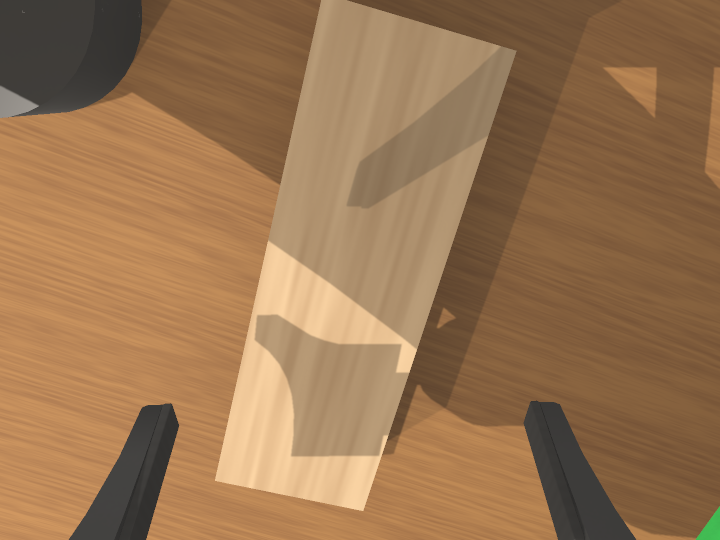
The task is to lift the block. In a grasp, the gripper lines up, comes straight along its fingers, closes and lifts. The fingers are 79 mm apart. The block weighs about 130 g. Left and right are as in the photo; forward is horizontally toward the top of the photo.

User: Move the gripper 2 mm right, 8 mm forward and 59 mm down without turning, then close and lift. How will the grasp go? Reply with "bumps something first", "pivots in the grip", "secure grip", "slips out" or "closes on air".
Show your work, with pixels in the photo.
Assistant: Open fingertips: [236, 289] and [479, 288]
Their height above the table: 10 mm
Way in: clear.
The fingers overlap it by 21 mm from their tips.
Width at the pads: 54 mm
Once gripped, the pads press on it about 15° from head-on.
Weight: about 130 g
Center of mass: [346, 277]
The pads can hold that.
Answer: secure grip

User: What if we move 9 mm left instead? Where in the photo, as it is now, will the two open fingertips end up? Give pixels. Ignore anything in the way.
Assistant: [136, 414] and [486, 411]

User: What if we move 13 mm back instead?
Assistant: [182, 461] and [520, 458]

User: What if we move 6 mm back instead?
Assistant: [179, 434] and [523, 431]

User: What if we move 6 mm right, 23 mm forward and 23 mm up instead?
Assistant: [155, 370] and [612, 367]

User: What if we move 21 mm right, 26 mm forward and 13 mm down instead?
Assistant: [272, 283] and [609, 282]

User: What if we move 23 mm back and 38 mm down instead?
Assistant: [222, 406] and [481, 404]
